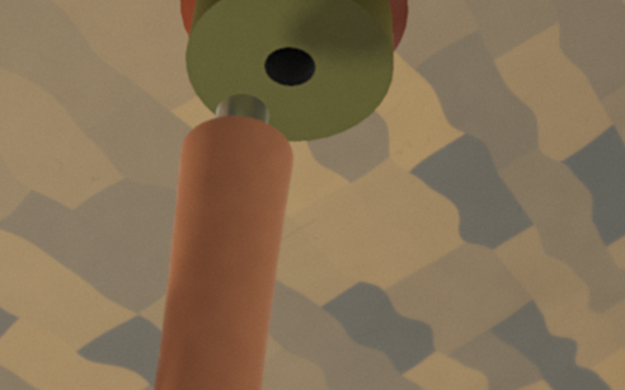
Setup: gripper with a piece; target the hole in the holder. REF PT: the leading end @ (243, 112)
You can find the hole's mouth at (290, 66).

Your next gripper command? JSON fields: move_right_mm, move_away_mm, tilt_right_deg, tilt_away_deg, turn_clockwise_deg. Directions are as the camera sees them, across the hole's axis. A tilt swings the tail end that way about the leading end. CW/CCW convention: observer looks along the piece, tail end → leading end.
{"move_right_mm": 3.5, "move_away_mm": 1.0, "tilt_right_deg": 0, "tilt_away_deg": 0, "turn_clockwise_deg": 0}
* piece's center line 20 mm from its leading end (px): (216, 321)
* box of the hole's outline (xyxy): [264, 47, 315, 86]
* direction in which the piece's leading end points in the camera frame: [0.00, -0.63, 0.77]
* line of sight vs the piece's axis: 43 degrees
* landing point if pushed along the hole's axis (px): (250, 54)
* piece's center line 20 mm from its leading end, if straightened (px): (216, 321)
